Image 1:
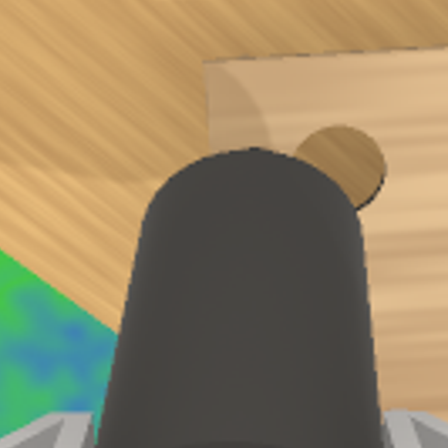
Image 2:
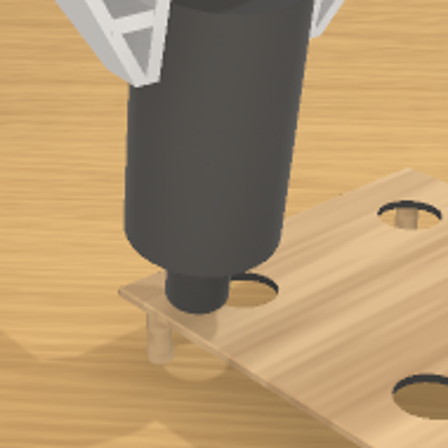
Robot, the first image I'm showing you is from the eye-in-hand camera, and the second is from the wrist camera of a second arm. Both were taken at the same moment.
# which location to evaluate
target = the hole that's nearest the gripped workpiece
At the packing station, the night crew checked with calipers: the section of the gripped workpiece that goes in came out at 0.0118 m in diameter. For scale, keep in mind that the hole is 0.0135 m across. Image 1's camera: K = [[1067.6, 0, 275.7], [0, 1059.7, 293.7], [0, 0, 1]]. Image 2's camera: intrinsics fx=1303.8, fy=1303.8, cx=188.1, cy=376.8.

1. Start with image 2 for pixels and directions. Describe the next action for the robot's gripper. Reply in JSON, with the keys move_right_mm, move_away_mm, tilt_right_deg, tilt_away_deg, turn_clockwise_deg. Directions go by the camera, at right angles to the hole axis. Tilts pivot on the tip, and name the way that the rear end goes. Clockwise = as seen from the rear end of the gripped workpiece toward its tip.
{"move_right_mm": 8.8, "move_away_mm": 7.4, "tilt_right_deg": -4, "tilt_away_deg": 10, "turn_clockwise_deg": 0}
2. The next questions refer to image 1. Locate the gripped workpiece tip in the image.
[255, 183]
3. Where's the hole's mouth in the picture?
[337, 171]
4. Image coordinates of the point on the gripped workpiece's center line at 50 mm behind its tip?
[241, 439]
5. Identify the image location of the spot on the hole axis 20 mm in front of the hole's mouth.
[351, 225]
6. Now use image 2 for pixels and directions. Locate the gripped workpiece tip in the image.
[196, 294]
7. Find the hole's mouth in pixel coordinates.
[243, 289]
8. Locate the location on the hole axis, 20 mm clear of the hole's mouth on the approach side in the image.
[244, 194]
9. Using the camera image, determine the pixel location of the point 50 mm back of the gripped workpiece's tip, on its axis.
[217, 53]
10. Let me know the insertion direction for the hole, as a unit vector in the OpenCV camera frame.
[0.01, 0.83, 0.56]
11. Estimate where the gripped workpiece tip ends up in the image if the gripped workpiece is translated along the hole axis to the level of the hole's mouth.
[196, 309]
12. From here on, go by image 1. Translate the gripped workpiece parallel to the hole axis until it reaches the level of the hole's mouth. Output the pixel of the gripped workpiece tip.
[255, 175]
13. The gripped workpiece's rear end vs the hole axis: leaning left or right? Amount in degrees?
Left, 4.2°
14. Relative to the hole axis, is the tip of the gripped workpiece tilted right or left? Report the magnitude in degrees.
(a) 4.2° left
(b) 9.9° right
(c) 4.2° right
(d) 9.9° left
c
